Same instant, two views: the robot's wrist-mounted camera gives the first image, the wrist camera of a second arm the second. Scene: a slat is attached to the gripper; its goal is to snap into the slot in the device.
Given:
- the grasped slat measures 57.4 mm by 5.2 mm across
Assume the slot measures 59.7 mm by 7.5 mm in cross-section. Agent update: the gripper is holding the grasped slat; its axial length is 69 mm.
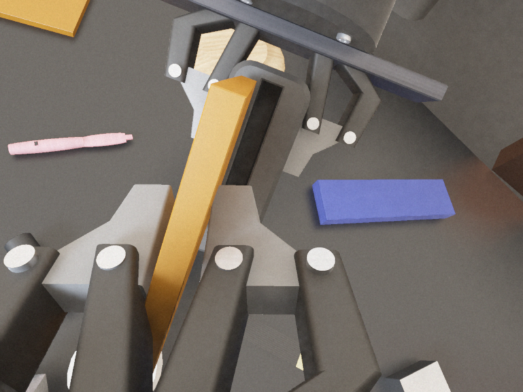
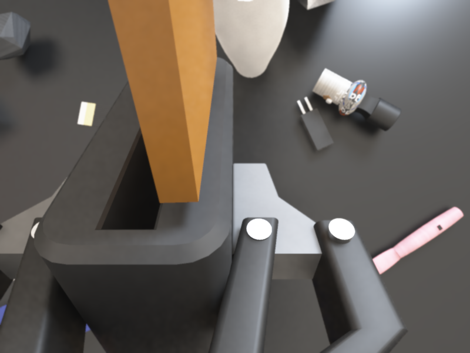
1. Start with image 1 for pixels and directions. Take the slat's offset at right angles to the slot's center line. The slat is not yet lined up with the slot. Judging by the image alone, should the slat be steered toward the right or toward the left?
Toward the right
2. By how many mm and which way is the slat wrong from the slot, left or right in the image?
7.2 mm left
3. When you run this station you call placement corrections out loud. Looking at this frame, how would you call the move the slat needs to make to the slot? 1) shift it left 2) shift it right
2
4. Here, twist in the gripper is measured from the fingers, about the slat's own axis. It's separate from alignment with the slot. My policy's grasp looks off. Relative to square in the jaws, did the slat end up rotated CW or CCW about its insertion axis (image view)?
CW
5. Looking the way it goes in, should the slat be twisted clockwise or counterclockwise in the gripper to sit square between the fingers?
It should be twisted counterclockwise in the gripper.
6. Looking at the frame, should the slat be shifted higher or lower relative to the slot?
Lower
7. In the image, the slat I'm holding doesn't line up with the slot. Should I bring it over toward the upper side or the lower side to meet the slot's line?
lower
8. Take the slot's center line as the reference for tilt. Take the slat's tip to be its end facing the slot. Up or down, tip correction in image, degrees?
Down 2°
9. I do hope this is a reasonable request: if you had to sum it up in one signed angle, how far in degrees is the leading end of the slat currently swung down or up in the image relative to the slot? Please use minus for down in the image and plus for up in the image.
+2°
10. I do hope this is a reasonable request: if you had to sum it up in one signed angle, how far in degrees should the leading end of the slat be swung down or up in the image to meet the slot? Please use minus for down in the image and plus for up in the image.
-2°
